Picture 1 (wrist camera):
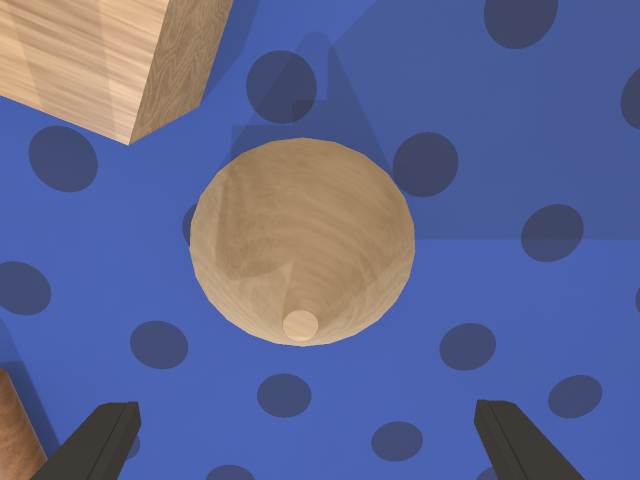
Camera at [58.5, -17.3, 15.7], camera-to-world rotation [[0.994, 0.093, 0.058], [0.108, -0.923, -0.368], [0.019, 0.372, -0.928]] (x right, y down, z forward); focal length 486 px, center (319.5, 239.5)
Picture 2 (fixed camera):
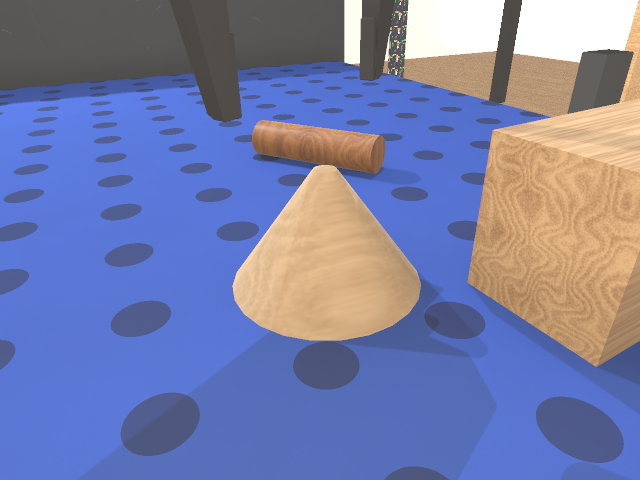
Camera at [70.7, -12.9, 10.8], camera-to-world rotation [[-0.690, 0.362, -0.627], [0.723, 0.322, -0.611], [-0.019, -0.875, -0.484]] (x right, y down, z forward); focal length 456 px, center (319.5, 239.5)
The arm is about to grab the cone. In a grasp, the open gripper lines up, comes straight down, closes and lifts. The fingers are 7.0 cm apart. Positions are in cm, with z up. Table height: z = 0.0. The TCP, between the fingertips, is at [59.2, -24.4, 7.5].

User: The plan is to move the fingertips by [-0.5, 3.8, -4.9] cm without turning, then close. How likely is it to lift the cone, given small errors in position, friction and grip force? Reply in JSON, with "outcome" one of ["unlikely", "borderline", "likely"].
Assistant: {"outcome": "unlikely"}
